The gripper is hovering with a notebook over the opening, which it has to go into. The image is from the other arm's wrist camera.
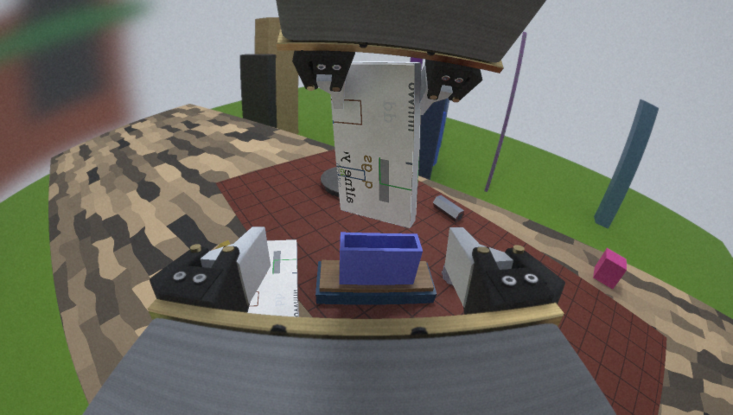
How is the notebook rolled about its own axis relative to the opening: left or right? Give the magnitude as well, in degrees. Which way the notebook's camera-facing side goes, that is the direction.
32 deg left
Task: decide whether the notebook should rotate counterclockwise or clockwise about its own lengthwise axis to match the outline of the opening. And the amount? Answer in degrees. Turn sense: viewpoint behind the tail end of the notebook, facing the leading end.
32 deg counterclockwise
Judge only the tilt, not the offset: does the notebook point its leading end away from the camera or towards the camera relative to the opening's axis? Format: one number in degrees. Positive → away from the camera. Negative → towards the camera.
-1
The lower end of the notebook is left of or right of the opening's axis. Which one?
Left
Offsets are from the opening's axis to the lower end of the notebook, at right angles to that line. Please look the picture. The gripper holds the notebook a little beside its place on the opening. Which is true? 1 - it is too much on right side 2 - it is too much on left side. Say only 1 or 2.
2
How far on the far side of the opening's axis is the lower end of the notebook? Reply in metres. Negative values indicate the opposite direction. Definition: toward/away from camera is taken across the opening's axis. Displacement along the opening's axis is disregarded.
-0.004
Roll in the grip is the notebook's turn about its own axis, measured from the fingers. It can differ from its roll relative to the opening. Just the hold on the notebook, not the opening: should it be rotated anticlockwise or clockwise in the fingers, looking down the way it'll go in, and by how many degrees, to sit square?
Anticlockwise, 32°
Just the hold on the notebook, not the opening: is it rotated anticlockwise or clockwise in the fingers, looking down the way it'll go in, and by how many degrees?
Clockwise, 32°
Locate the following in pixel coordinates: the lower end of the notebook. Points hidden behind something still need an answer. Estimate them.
(377, 215)
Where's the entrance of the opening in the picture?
(381, 241)
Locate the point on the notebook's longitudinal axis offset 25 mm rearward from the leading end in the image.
(376, 188)
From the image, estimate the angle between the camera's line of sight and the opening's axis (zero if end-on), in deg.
50
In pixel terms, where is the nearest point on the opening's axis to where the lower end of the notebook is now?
(385, 213)
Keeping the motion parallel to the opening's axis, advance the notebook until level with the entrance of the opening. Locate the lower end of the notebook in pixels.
(373, 243)
